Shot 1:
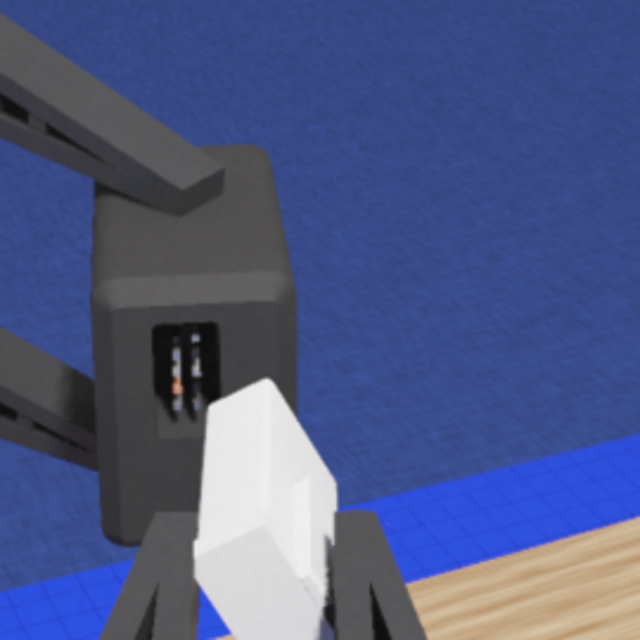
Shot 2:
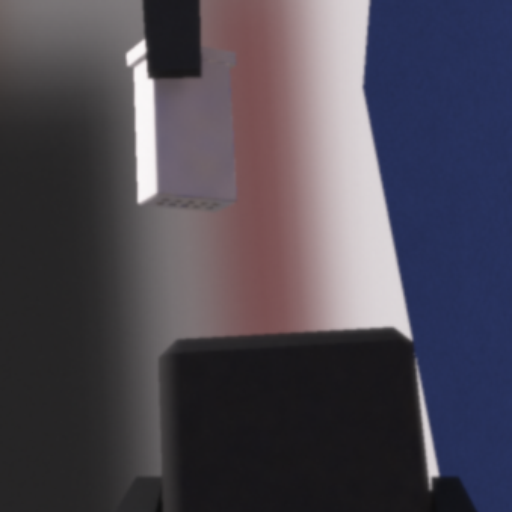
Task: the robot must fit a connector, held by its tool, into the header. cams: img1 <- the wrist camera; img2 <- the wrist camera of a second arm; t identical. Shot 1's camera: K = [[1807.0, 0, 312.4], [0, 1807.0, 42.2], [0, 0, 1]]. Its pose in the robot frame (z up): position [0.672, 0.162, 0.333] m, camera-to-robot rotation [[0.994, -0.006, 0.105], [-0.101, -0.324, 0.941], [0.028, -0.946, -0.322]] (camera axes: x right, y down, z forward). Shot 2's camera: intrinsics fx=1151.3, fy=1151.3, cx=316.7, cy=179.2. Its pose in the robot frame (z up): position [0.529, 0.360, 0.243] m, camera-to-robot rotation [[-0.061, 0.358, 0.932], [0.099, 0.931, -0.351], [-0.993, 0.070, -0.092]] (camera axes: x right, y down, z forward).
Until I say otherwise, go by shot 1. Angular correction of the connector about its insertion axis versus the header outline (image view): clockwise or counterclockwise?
clockwise

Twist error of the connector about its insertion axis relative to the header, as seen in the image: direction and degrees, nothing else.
counterclockwise 28°

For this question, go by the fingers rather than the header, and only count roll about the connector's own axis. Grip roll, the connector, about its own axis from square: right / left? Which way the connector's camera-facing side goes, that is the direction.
Left

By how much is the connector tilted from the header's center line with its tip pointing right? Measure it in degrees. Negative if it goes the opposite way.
5

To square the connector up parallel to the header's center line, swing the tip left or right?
Left

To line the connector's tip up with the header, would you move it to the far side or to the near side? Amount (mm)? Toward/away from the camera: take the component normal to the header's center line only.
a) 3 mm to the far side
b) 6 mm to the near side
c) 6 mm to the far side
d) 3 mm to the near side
c

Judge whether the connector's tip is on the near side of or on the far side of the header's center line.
Near side
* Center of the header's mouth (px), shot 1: [187, 380]
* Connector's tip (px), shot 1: [272, 446]
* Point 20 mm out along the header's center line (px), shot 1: [194, 492]
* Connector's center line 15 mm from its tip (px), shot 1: [270, 547]
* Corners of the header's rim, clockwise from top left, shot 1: [151, 324], [219, 321], [222, 435], [155, 439]
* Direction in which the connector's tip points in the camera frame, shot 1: [-0.01, -0.34, 0.94]
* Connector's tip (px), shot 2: [188, 204]
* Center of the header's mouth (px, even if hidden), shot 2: [243, 348]
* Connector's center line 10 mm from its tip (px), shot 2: [185, 137]
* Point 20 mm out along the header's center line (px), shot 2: [235, 205]
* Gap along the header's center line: 23 mm
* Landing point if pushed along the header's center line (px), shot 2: [194, 362]
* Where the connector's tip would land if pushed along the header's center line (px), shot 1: [254, 321]

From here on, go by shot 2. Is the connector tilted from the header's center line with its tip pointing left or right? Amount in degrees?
0°
